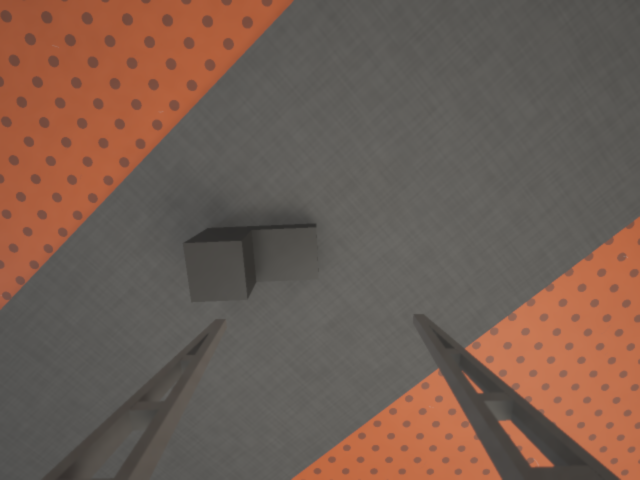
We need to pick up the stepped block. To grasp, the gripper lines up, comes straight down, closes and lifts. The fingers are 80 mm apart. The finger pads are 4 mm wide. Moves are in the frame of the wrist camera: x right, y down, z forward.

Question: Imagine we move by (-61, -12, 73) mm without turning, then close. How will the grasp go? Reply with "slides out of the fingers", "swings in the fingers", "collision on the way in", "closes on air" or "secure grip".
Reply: secure grip

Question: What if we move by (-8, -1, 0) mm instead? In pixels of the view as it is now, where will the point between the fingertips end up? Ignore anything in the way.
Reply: (301, 319)

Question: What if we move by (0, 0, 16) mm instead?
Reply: (319, 312)
